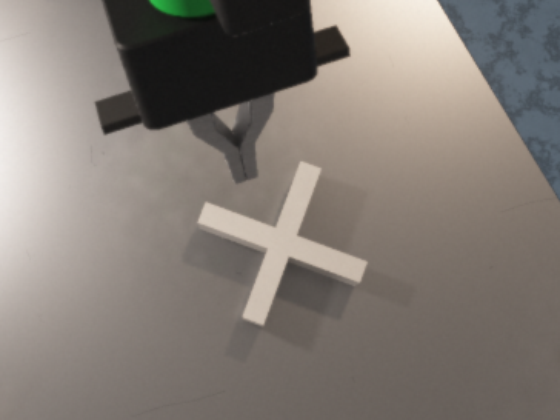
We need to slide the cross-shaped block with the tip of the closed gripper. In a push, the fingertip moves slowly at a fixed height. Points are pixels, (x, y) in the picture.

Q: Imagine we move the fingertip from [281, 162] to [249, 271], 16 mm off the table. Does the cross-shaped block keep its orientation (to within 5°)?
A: No.
